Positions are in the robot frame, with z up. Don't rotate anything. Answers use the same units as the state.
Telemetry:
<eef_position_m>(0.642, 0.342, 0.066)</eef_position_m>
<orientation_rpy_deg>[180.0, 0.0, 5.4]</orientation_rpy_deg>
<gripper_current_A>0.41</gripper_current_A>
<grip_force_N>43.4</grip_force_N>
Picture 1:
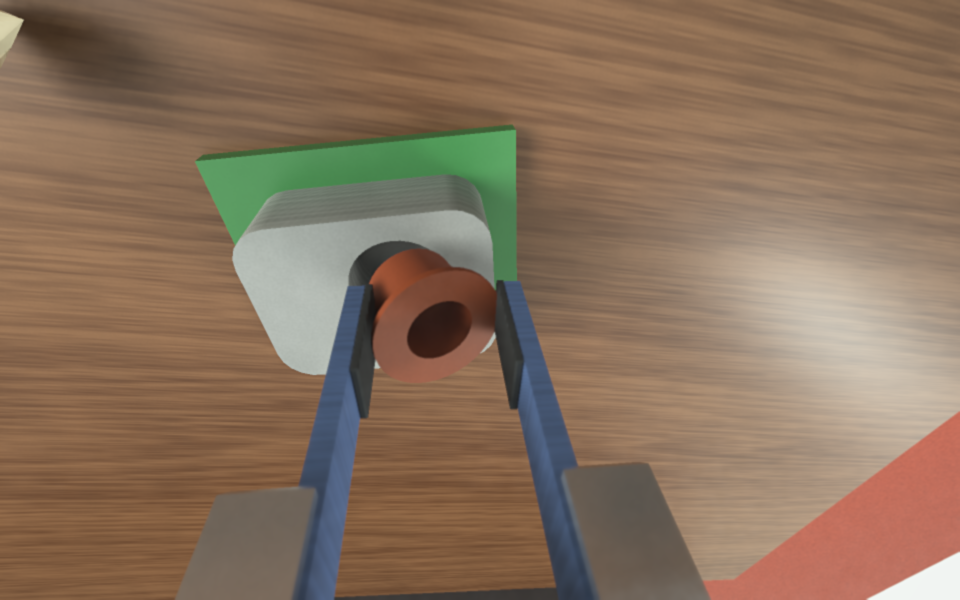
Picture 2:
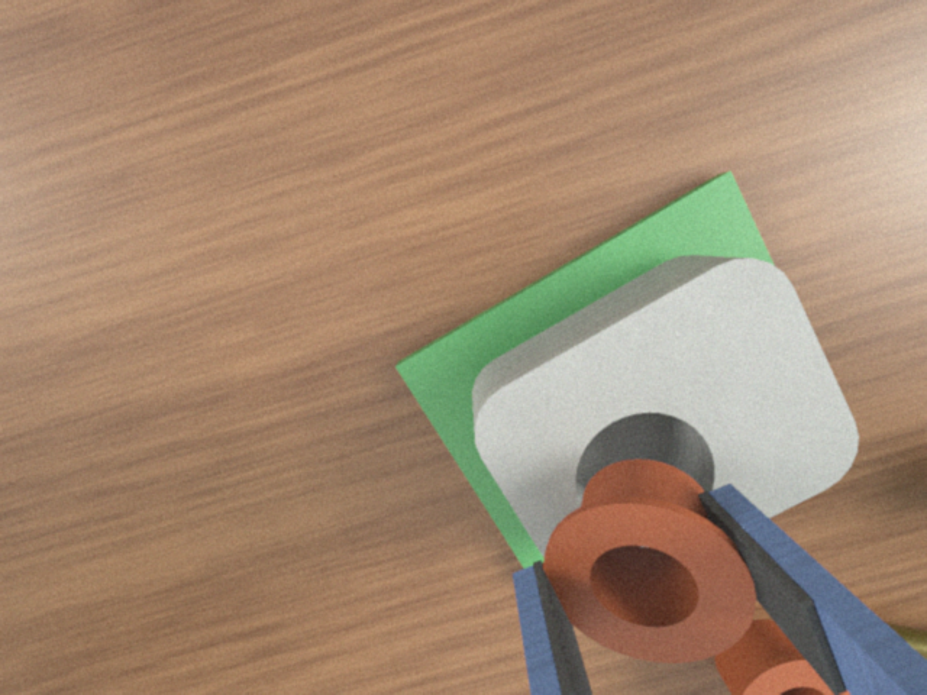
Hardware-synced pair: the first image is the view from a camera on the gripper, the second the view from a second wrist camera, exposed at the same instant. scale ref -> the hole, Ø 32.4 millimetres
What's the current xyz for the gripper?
(0.642, 0.342, 0.066)
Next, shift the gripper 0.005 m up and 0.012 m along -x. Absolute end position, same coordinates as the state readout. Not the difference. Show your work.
Now at (0.642, 0.342, 0.066)
Move by (-0.012, 0.000, 0.005)
x: 0.642 - 0.012 = 0.630
y: 0.342 + 0.000 = 0.342
z: 0.066 + 0.005 = 0.071
Final answer: (0.630, 0.342, 0.071)
